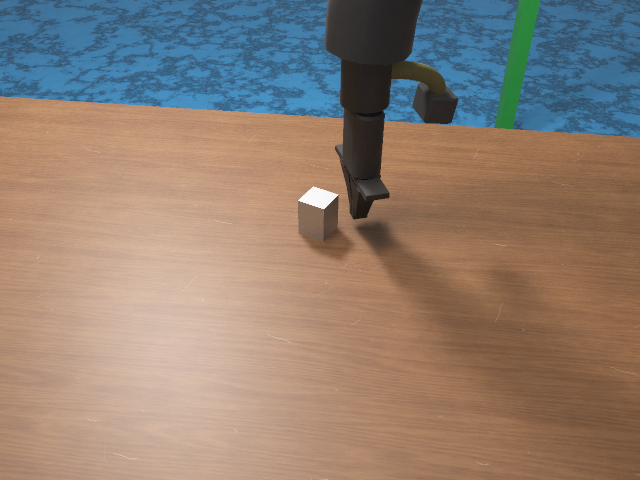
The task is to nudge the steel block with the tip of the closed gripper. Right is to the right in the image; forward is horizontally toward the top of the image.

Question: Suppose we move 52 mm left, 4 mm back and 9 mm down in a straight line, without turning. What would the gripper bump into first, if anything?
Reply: The steel block
